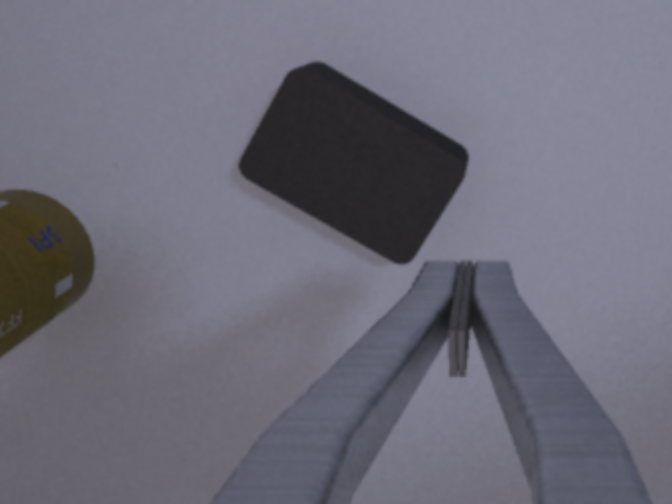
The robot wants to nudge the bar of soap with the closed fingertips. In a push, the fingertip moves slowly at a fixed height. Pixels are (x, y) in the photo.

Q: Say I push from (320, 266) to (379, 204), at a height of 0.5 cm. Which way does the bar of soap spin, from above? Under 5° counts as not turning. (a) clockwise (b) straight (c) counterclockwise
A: c
